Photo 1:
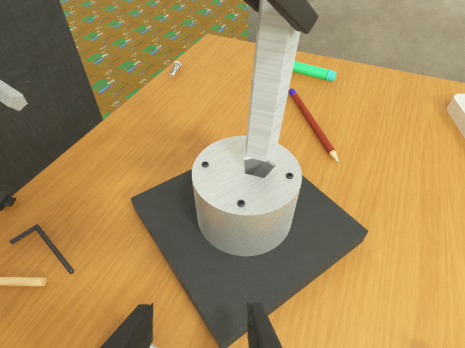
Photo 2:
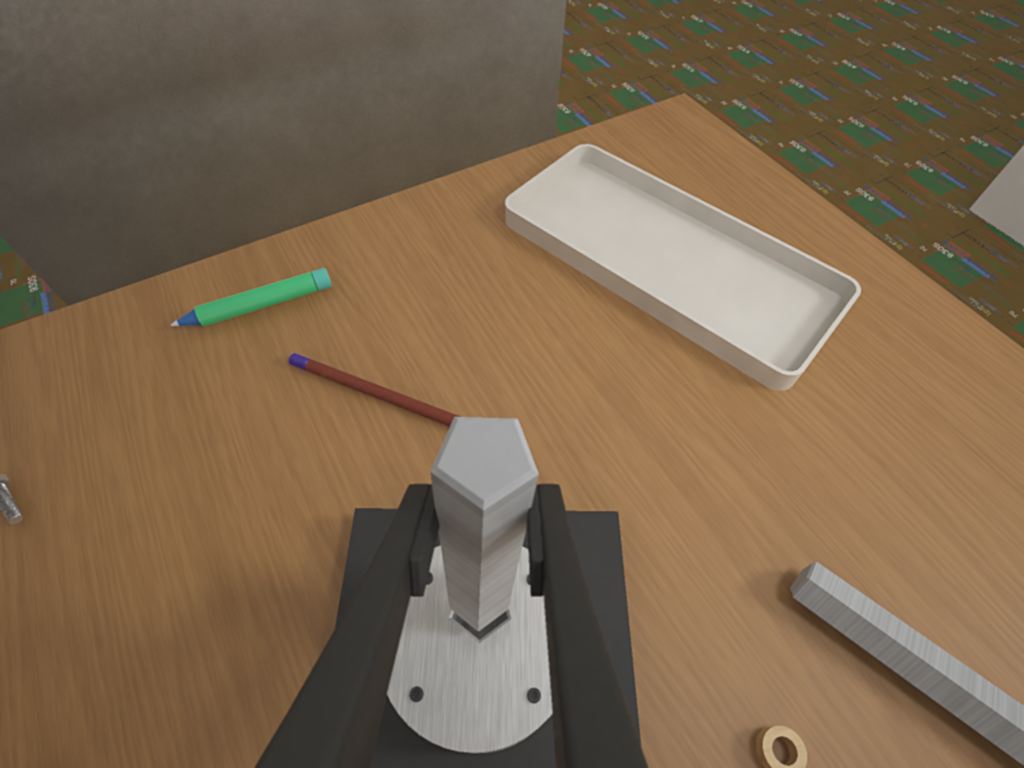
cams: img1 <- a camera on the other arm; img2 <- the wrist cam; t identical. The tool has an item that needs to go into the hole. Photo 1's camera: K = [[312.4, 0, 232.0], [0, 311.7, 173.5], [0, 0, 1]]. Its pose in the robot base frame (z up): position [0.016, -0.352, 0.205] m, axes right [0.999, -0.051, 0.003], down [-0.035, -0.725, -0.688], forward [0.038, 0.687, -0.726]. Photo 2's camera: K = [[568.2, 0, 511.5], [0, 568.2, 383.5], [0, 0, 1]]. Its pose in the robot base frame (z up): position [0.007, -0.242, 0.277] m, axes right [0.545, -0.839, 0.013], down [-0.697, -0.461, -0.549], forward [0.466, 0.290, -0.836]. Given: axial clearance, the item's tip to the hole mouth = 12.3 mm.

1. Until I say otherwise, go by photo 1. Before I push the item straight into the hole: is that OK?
Not yet. Swing the item's upper end 2.4° left, pivoting on its tip. Then guide it straight in.

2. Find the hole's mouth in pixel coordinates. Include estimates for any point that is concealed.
x=258, y=165

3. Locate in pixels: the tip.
x=259, y=151

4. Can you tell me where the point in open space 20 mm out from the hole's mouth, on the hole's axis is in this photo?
x=260, y=142

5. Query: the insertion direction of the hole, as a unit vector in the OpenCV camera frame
[0.00, 0.69, 0.73]

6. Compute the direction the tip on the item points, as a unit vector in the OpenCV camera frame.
[-0.04, 0.67, 0.74]

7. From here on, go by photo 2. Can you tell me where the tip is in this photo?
x=479, y=599

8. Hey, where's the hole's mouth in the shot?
x=480, y=607

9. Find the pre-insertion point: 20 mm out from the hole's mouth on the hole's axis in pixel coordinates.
x=478, y=594

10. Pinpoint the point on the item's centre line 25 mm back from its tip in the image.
x=480, y=579

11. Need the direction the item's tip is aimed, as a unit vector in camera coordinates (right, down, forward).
[-0.06, 0.56, 0.83]

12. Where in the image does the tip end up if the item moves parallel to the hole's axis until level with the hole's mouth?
x=480, y=607

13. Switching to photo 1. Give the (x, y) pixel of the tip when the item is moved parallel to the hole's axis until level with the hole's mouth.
x=258, y=165
